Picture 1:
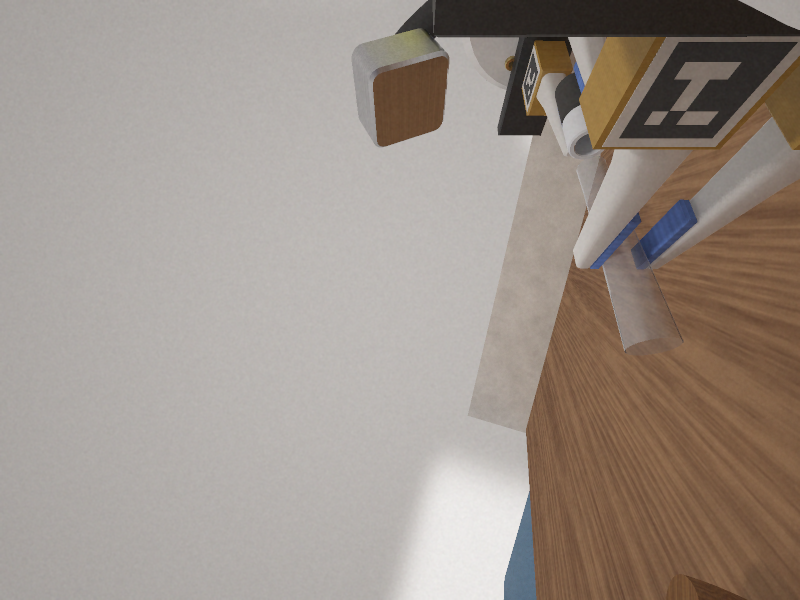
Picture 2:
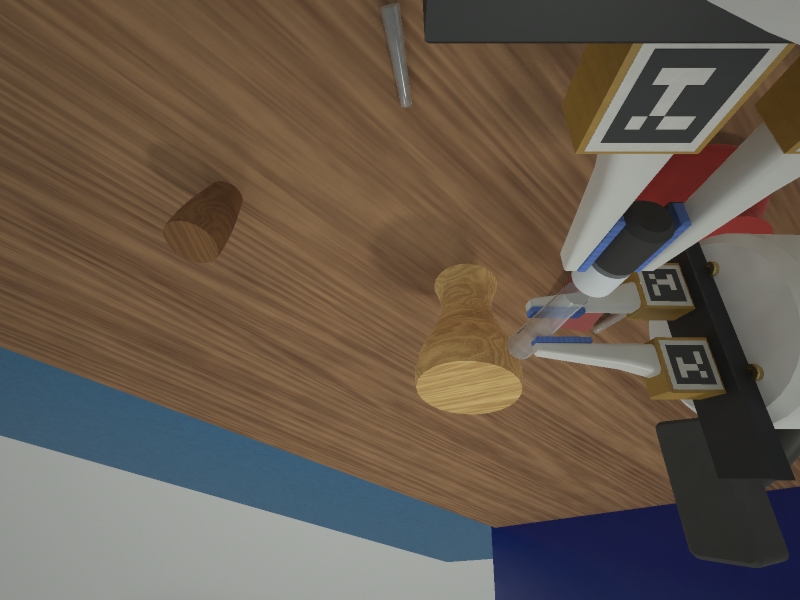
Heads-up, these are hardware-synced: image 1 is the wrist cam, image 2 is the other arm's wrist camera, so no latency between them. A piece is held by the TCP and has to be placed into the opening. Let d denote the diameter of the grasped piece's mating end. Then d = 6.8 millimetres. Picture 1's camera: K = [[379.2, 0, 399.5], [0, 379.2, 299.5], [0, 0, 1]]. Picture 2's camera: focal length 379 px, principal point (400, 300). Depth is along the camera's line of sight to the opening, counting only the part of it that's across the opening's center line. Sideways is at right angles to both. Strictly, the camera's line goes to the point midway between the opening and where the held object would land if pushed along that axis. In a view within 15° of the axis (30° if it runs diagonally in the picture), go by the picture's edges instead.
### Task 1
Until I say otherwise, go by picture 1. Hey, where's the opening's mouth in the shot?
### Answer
(589, 144)
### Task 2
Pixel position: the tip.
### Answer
(590, 165)
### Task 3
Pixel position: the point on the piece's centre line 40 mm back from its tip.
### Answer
(639, 308)
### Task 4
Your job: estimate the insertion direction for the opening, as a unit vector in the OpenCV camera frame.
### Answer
[0.03, -0.89, 0.46]
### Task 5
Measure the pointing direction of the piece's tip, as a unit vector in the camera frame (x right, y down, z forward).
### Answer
[-0.02, -0.89, 0.46]
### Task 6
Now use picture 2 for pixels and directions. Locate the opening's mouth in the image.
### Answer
(592, 279)
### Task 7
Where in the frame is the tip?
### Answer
(576, 293)
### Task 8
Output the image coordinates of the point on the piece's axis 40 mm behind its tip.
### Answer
(527, 339)
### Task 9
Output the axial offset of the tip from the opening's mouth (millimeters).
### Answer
6.3 mm
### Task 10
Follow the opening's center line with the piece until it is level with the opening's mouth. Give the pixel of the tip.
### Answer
(588, 281)
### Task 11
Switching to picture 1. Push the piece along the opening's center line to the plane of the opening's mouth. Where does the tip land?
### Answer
(585, 148)
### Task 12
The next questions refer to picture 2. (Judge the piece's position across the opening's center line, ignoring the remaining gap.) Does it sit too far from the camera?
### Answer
No.
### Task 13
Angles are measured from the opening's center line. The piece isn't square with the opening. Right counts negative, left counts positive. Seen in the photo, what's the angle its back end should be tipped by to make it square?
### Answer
-2°
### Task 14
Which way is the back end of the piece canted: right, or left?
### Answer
It's canted left.
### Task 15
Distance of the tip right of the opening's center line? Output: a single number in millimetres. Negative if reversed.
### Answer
-0.4
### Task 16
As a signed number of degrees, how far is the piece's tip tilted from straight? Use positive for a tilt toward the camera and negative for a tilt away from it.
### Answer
+2°
